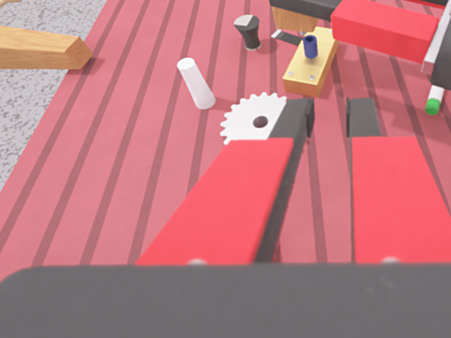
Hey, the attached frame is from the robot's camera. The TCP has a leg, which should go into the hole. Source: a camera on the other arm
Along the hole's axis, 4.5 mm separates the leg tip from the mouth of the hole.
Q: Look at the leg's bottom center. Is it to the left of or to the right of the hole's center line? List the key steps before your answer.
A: Bottom at [303, 33], hole at [309, 38]
Gap along the axis ≈ 4.5 mm
Pushed straight in, it lands at [304, 37]
Its miss has a component of 5.3 px to the left
Scale that way ≈ 1.18 px/mm
Offset = 5.3 / 1.18 = 4.5 mm
=> left
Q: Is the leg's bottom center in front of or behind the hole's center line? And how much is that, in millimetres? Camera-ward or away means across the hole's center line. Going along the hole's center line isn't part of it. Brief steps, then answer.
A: Bottom at [303, 33], hole at [309, 38]
Gap along the axis ≈ 4.5 mm
Pushed straight in, it lands at [304, 37]
Its miss has a component of 2.2 px away from the viewer
Scale that way ≈ 0.75 px/mm
Offset = 2.2 / 0.75 = 2.9 mm
=> behind, 2.9 mm
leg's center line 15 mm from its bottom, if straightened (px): [301, 18]
